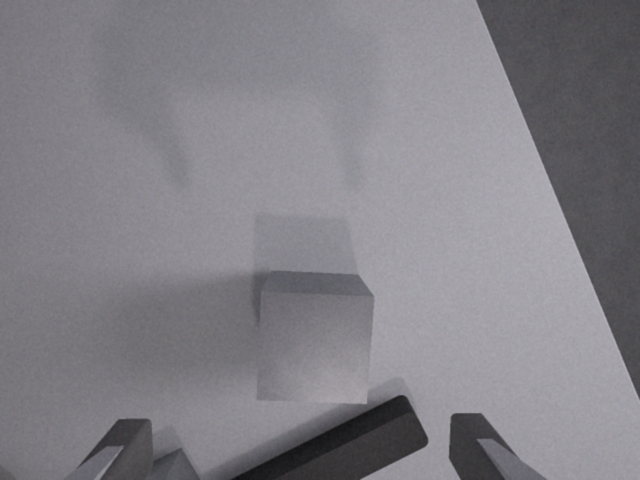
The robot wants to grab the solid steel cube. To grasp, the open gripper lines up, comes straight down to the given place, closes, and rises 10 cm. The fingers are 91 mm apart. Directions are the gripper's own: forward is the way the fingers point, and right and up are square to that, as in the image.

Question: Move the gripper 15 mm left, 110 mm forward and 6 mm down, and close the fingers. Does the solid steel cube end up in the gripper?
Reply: No

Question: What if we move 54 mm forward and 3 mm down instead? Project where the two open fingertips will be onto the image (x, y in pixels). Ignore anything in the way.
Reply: (201, 371) and (403, 369)

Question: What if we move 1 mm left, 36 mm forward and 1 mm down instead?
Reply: (186, 388) and (413, 385)

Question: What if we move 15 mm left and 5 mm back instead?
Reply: (93, 453) and (405, 447)

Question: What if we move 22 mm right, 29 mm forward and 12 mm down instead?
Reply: (242, 421) and (474, 417)
